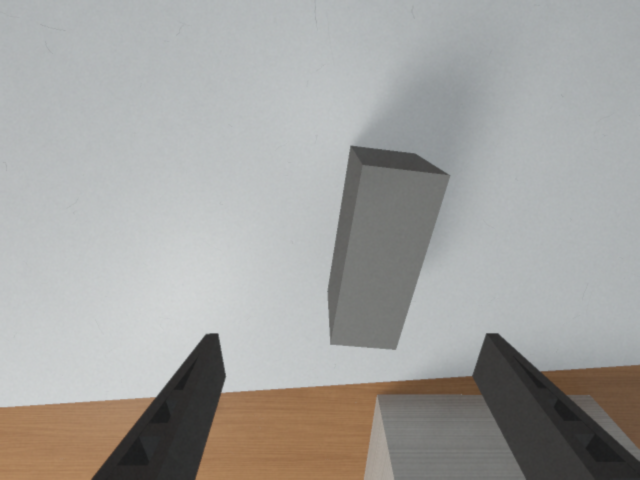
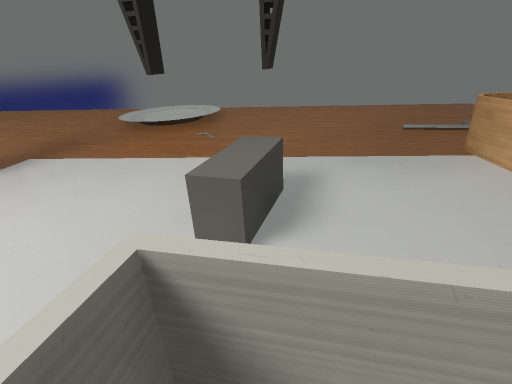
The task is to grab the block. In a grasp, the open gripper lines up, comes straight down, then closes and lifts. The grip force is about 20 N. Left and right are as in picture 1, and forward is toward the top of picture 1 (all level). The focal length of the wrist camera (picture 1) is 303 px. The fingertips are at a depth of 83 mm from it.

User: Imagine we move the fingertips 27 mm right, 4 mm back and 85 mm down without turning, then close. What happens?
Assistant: It's held firmly, and lifts cleanly.

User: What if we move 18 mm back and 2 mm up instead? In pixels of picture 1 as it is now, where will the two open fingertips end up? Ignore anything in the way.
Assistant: (227, 406) and (467, 405)

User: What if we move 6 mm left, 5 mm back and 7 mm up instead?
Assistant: (193, 390) and (463, 389)
